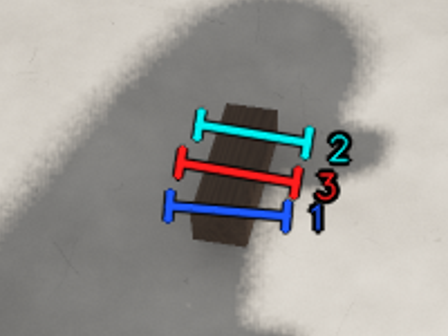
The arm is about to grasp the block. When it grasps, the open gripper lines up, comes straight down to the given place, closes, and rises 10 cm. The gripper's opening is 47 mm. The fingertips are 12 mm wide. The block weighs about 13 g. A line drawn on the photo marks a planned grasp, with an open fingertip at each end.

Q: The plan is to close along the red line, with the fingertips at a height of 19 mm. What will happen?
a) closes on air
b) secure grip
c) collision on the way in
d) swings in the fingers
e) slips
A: a
